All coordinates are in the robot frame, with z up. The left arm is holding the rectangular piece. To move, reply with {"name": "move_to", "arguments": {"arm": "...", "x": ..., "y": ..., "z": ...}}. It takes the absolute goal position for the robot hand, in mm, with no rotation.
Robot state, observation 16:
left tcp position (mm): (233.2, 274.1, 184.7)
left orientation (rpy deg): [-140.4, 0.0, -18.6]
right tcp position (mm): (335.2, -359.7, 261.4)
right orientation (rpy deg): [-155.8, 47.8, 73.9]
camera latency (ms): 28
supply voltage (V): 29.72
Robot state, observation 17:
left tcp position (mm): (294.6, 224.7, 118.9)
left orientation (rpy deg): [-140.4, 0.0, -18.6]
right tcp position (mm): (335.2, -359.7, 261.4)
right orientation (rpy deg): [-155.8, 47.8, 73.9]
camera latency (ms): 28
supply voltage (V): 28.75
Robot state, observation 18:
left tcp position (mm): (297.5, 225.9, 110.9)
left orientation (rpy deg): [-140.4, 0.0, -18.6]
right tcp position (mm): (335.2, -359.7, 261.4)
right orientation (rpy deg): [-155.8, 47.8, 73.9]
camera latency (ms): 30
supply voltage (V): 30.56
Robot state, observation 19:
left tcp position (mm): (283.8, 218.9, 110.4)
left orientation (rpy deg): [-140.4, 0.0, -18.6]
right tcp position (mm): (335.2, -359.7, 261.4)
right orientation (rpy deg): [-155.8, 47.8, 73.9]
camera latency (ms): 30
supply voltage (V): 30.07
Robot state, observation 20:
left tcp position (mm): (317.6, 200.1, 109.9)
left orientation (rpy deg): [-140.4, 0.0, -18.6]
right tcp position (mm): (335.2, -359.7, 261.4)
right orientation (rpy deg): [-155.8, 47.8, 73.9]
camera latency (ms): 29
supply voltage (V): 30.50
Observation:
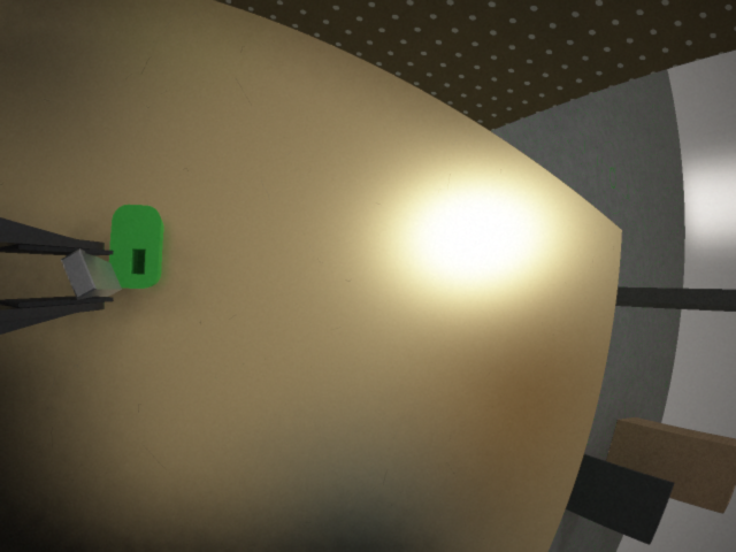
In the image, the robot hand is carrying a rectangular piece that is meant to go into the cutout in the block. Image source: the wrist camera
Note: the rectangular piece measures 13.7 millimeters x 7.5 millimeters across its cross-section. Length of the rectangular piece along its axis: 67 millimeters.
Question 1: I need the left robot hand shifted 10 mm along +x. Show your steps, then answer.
Now at (317.6, 200.1, 109.9)
Move by (10.0, 0.0, 0.0)
x: 317.6 + 10.0 = 327.6
y: 200.1 + 0.0 = 200.1
z: 109.9 + 0.0 = 109.9
Answer: {"name": "move_to", "arguments": {"arm": "left", "x": 327.6, "y": 200.1, "z": 109.9}}

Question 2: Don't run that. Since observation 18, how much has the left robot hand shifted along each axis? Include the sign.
(20.1, -25.8, -1.0)
